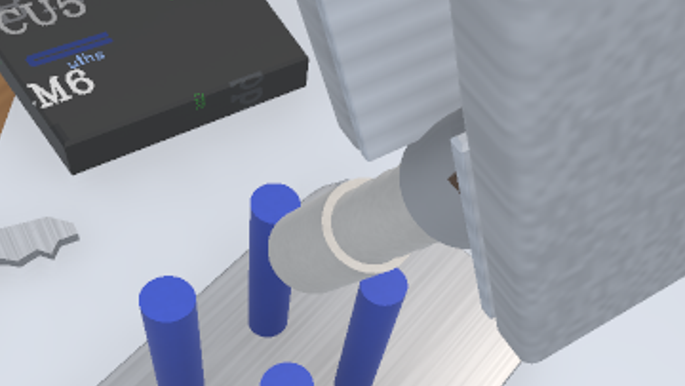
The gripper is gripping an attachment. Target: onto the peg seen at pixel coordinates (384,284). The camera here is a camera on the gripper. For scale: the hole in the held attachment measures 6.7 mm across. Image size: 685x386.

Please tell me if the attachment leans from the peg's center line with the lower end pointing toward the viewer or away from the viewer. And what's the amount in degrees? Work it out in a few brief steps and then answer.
Lower end at [312, 251]
30 mm back along its center line: [418, 203]
If it were straight, that would be at [331, 126]
The difference has a component of 44.0 px toward the viewer
At about 8.43 px/mm, that's 44.0 / 8.43 = 5.2 mm
Its back end leans asin(5.2 / 30) = 10° that way, so its lower end points away from the viewer
Answer: away, 10°

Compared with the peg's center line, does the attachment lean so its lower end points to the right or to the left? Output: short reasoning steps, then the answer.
Lower end at [312, 251]
30 mm back along its center line: [418, 203]
If it were straight, that would be at [331, 126]
The difference has a component of 103.1 px to the right
At about 10.42 px/mm, that's 103.1 / 10.42 = 9.9 mm
Its back end leans asin(9.9 / 30) = 19° that way, so its lower end points to the left
Answer: left

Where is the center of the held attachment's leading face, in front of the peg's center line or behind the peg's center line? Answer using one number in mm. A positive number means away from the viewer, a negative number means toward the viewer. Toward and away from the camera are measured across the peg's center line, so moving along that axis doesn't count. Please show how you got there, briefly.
Lower end at [312, 251], peg at [384, 284]
Gap along the axis ≈ 7.6 mm
Pushed straight on, it lands at [309, 275]
Its miss has a component of 5.6 px toward the viewer
Scale that way ≈ 6.81 px/mm
Offset = 5.6 / 6.81 = 0.8 mm
Answer: -0.8
